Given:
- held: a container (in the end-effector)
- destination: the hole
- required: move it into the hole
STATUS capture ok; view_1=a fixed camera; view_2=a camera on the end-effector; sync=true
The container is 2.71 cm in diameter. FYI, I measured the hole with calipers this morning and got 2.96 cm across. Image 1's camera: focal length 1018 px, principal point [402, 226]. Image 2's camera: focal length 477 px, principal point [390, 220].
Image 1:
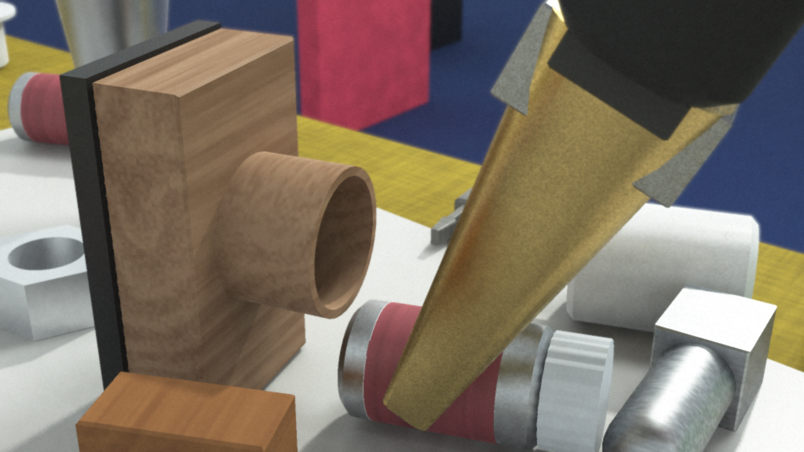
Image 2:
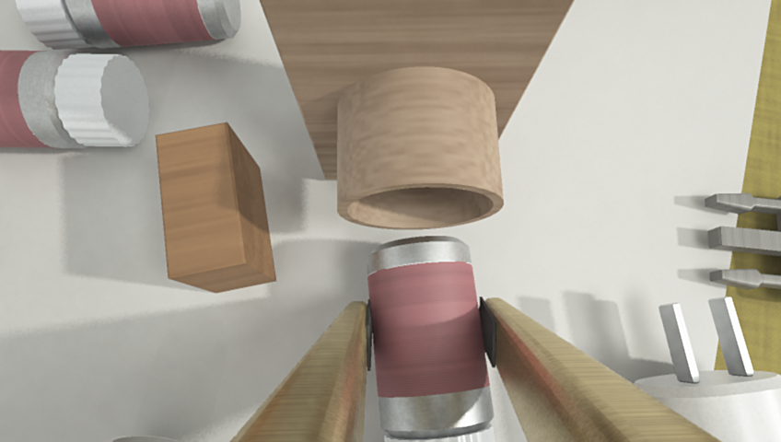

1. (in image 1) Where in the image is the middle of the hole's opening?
[345, 242]

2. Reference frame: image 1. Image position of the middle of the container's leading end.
[356, 356]

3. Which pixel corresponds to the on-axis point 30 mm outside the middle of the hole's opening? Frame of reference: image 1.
[476, 267]

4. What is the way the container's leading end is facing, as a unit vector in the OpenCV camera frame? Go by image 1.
[-0.95, -0.12, 0.29]

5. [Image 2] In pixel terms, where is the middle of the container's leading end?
[416, 246]

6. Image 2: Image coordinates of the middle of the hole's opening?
[419, 210]

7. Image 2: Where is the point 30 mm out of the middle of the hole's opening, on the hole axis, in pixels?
[426, 363]

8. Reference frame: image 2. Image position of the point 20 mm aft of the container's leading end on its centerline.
[425, 324]

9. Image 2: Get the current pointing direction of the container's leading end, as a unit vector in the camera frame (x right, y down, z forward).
[-0.10, -0.96, 0.27]

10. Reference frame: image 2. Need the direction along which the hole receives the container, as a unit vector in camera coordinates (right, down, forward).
[-0.03, -0.97, 0.25]

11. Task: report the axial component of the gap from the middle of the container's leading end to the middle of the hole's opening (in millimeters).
1.6

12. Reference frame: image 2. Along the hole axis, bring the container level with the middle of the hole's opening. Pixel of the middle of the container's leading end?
[416, 240]

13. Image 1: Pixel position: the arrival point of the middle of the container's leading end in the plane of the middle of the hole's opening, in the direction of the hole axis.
[349, 354]

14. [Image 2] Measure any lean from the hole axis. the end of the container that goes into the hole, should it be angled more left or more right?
right

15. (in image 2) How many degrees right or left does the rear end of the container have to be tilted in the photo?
4° left.

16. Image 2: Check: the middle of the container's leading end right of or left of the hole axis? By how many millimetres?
1.1 mm left

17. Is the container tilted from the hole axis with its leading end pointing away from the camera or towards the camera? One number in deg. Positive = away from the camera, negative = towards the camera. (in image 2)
1

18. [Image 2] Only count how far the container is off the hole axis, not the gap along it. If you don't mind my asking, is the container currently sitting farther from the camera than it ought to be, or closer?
farther

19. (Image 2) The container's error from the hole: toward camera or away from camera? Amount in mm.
Away from camera, 29.1 mm.

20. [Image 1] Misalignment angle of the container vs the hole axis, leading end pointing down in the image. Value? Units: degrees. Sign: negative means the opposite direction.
3

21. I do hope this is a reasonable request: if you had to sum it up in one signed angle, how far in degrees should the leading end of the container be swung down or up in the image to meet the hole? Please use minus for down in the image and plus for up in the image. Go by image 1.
+3°

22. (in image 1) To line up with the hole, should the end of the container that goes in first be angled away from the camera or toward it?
away
